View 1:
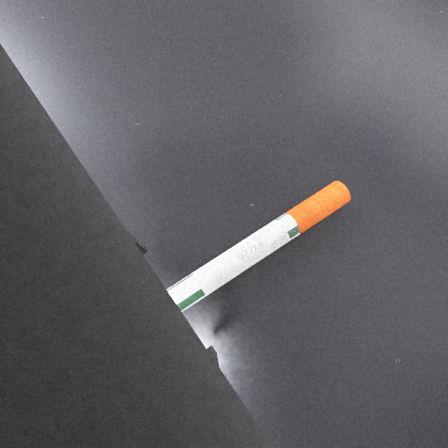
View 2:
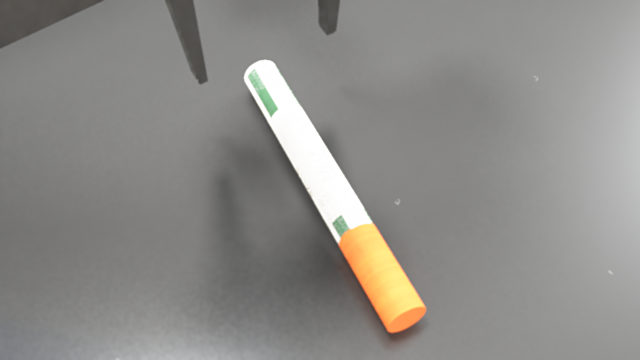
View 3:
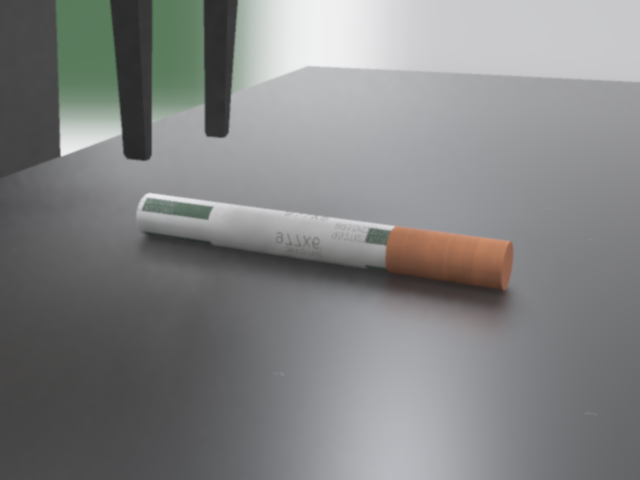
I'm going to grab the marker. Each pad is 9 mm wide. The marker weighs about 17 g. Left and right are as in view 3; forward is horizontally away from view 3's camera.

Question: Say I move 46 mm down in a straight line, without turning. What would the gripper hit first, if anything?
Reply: The table
